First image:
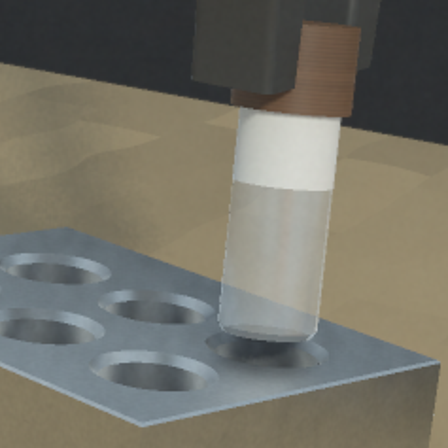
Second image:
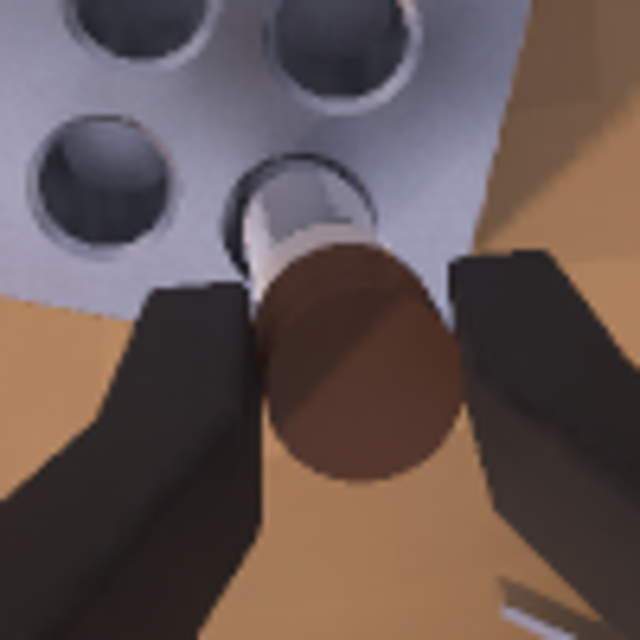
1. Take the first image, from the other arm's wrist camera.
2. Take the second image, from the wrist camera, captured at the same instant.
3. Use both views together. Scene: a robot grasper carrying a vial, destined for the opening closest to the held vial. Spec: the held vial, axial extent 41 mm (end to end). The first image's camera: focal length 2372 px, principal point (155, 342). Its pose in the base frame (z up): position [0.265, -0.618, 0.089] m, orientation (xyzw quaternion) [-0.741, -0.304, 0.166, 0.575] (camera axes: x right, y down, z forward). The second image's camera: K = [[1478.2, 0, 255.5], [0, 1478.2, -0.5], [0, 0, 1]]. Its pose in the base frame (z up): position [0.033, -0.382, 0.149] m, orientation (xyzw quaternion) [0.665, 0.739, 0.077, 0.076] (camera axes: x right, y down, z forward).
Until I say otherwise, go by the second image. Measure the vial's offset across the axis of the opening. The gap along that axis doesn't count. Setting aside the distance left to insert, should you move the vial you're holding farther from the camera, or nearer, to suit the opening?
Farther
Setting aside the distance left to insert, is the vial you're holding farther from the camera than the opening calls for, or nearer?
Nearer
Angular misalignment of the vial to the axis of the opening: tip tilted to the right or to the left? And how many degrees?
5° left
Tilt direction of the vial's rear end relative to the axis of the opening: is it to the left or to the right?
Right
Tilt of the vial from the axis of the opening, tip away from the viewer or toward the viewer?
Away
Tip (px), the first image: (266, 333)
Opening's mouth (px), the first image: (267, 348)
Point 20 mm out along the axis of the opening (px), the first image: (285, 202)
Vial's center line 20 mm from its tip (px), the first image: (282, 183)
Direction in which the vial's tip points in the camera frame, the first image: [-0.10, 0.98, 0.18]
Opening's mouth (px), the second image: (299, 227)
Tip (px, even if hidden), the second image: (305, 226)
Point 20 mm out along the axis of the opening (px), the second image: (303, 305)
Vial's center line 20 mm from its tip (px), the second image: (330, 292)
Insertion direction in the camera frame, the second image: [0.01, -0.22, 0.98]
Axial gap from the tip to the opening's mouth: 2 mm
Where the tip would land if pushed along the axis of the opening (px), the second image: (304, 220)
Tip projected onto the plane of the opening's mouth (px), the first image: (265, 346)
